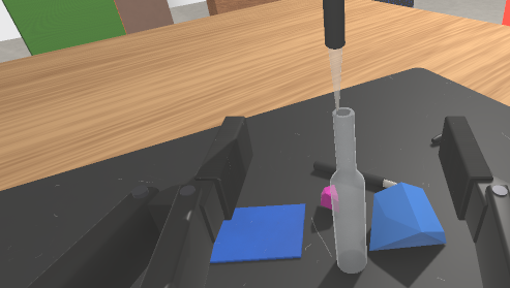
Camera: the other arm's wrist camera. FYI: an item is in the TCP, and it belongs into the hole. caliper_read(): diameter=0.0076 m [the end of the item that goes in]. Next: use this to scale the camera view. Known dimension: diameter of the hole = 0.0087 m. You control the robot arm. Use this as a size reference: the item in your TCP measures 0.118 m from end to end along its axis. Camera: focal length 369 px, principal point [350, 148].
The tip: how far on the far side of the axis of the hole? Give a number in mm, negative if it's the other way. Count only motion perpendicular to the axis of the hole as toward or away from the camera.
-0.6
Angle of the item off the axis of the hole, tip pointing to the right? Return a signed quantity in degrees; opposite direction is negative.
-1
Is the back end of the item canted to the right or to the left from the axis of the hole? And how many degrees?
Right, 1 degree
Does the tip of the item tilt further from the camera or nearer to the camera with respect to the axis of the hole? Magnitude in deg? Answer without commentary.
Further, 7 degrees
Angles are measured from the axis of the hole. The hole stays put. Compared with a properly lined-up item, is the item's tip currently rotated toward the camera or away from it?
The tip is rotated 7° away from the camera.
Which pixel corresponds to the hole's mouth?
[343, 112]
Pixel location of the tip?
[337, 110]
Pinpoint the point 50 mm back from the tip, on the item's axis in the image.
[334, 27]
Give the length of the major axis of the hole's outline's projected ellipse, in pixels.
15 px
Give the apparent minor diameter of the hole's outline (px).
7 px
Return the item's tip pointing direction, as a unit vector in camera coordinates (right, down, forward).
[0.01, 0.75, 0.66]
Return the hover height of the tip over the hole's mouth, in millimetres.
2.0 mm
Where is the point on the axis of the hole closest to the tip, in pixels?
[343, 109]
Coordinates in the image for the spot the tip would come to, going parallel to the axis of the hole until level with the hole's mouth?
[337, 113]
